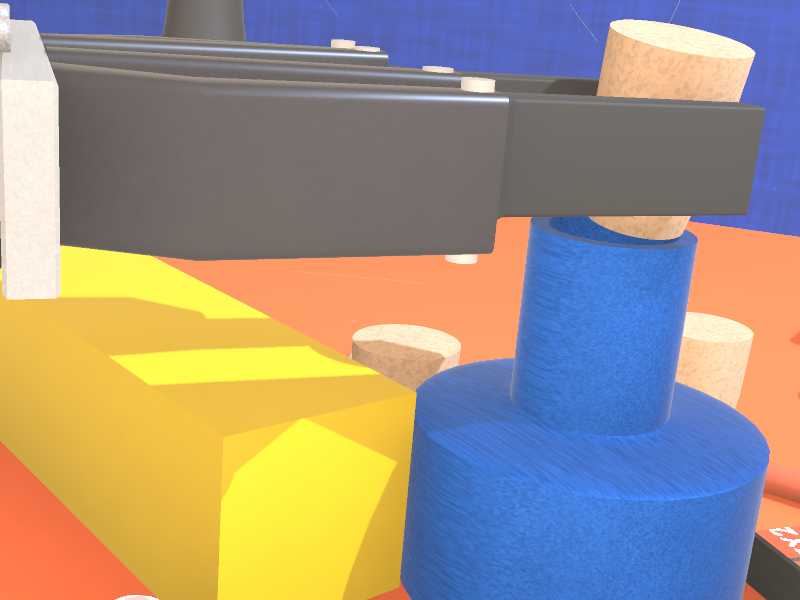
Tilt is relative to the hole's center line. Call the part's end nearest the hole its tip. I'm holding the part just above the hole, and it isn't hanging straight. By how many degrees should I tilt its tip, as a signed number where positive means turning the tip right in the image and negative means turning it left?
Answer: 6°
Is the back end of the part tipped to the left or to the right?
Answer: right
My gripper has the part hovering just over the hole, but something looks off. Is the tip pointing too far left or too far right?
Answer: Too far left.
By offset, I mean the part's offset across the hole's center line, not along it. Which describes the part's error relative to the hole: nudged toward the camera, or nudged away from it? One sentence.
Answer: It's nudged away from the camera.
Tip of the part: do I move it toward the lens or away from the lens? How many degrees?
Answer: Toward the lens, 8°
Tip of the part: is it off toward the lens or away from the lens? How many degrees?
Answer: Away from the lens, 8°
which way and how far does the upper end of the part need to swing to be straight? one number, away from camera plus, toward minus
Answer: +8°
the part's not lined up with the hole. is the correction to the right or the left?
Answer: to the left
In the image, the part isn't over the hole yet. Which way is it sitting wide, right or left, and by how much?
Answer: Right, 3.5 mm
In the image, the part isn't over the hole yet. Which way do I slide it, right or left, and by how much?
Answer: Left, 3.5 mm
